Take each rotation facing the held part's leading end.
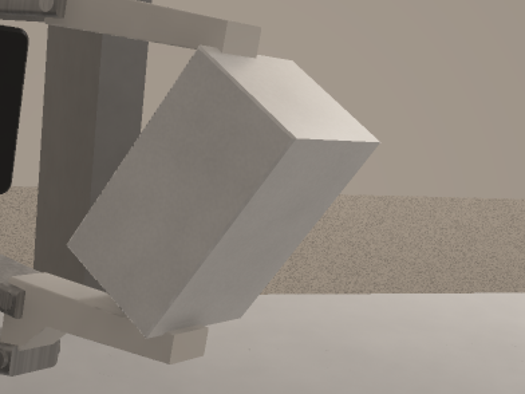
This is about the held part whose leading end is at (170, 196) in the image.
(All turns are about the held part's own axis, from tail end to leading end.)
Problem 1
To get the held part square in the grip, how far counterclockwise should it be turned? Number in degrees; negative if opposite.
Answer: 29
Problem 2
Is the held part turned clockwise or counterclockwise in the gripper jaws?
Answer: Clockwise
